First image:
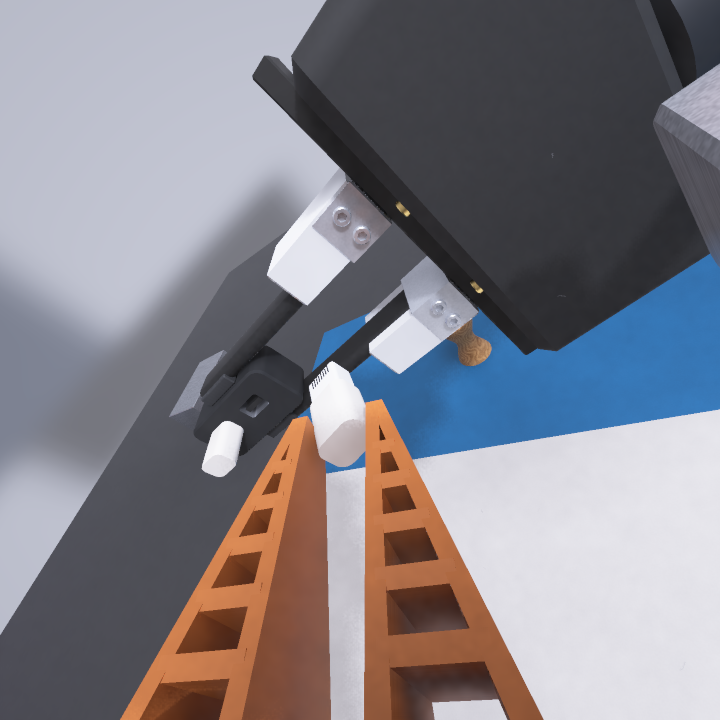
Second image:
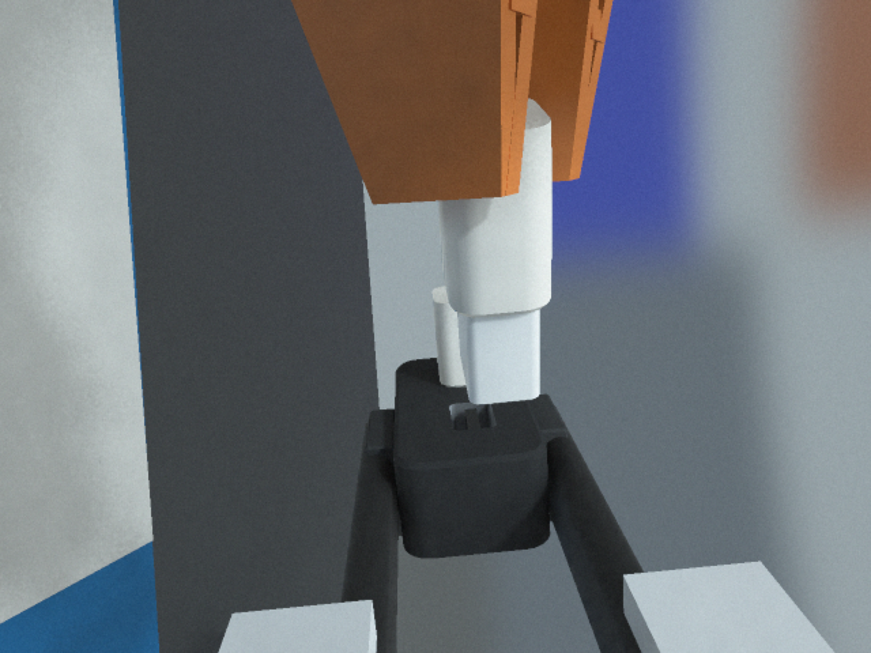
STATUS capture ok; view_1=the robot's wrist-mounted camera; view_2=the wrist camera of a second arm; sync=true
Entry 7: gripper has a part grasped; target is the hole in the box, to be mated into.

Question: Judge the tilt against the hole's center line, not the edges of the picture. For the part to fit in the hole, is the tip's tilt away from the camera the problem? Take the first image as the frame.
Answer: Yes
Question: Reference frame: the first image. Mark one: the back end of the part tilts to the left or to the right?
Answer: right
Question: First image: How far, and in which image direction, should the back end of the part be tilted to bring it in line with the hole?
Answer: 6.0° to the left
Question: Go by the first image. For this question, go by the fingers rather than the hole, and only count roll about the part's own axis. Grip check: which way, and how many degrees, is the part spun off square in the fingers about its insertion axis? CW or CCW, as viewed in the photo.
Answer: CCW 30.9°
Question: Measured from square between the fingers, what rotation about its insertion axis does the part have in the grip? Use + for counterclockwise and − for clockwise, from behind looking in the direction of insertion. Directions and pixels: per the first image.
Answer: 30.9°
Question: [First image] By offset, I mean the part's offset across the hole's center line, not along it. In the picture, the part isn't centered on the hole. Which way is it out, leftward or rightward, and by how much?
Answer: Rightward, 25 mm
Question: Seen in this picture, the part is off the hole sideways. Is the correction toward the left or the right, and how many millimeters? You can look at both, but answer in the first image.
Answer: Toward the left, 25 mm
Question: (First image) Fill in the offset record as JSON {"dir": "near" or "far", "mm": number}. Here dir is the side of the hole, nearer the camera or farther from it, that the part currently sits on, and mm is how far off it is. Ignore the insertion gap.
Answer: {"dir": "near", "mm": 41}
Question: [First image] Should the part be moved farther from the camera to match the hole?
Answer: Yes
